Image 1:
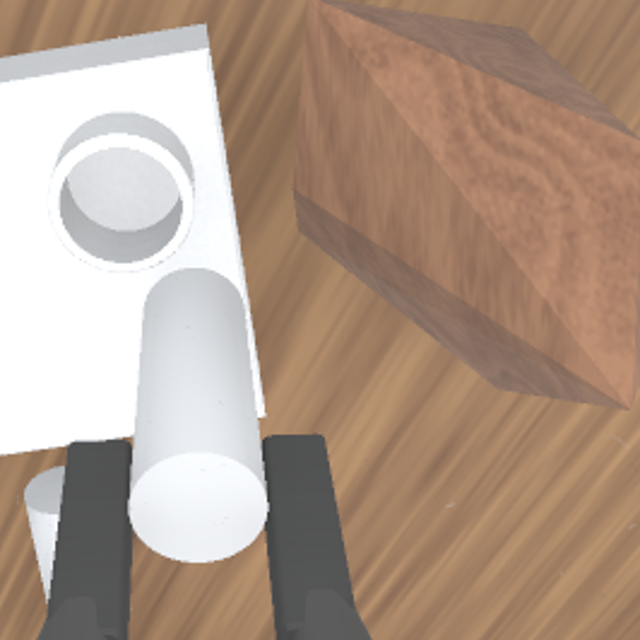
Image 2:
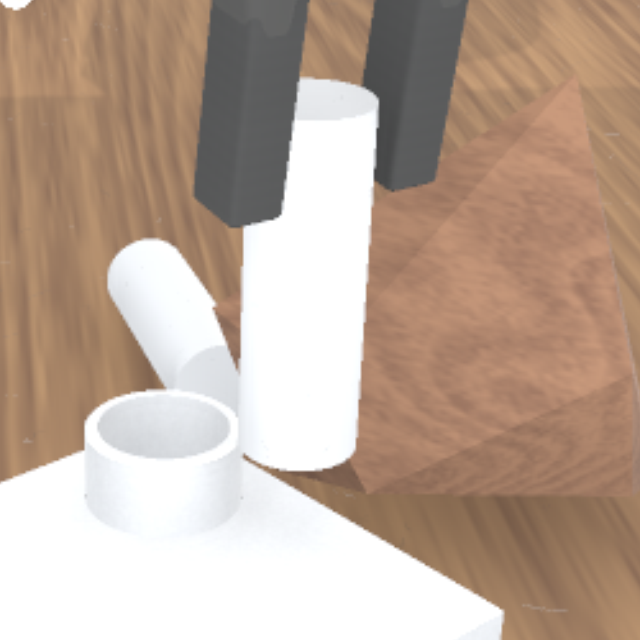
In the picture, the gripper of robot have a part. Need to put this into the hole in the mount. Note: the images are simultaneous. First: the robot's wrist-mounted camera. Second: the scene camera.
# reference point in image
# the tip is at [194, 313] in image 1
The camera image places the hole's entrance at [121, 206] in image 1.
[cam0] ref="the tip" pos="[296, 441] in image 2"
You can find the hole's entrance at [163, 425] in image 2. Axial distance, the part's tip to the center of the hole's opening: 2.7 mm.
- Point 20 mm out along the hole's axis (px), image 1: [113, 264]
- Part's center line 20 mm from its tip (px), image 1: [195, 382]
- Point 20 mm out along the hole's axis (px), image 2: [164, 292]
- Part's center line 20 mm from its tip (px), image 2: [303, 303]
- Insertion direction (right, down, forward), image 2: [-0.02, 0.87, 0.49]
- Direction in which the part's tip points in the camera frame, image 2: [-0.02, 0.87, 0.49]
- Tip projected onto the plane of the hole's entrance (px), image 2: [296, 458]
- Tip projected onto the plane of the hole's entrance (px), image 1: [193, 305]
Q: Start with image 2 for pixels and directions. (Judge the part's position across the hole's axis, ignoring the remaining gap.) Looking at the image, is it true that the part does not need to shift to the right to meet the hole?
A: Yes
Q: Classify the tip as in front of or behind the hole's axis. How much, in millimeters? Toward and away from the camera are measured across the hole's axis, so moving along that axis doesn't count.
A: 8.0 mm in front
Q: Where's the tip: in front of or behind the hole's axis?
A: In front
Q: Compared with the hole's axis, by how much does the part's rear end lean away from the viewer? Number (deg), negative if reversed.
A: 0
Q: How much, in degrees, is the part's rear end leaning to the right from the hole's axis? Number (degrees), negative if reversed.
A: 0
